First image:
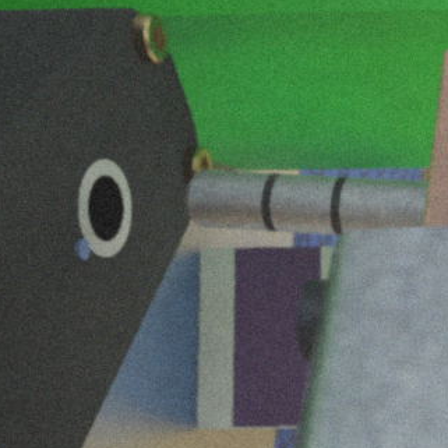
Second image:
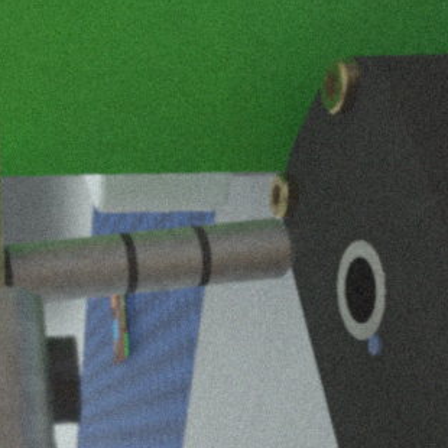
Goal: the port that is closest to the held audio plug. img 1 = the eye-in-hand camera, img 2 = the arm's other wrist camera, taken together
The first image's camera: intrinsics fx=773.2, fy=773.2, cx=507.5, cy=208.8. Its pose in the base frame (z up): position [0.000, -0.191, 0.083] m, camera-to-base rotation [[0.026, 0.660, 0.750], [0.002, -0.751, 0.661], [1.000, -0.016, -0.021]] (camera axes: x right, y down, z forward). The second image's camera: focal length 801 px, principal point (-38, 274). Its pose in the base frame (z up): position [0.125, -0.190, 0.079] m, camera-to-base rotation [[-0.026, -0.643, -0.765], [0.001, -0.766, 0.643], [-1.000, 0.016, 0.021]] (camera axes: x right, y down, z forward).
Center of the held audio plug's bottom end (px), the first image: (194, 197)
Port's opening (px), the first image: (106, 208)
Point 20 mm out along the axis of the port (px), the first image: (295, 205)
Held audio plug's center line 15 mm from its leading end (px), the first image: (326, 205)
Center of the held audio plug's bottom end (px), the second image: (285, 246)
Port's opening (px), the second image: (360, 290)
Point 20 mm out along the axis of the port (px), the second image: (166, 293)
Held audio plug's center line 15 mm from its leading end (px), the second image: (144, 261)
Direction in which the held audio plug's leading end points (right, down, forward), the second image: [0.99, -0.10, 0.04]
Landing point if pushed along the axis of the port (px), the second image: (357, 245)
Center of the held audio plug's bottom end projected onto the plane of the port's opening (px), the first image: (128, 198)
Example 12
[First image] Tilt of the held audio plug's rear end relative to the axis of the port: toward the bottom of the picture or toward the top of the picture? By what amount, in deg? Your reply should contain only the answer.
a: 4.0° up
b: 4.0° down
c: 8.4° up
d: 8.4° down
b
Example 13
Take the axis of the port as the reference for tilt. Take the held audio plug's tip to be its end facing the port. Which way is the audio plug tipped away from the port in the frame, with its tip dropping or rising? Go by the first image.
rising
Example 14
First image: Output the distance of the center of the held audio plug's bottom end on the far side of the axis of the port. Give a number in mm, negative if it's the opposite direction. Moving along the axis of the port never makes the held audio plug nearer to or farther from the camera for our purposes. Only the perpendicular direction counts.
5
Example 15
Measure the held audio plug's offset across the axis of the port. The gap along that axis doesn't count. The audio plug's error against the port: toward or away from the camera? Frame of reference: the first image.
Away
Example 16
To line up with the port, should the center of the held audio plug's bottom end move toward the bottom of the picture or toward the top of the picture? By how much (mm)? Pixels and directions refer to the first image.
Down, 1 mm
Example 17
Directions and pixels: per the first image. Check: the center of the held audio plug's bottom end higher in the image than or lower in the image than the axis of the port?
Higher
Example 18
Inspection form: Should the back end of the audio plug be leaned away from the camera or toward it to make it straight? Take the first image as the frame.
The back end should be leaned 4.5° away from the camera.
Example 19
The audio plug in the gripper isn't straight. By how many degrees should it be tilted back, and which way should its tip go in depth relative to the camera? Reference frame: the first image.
4.5°, tip toward the camera
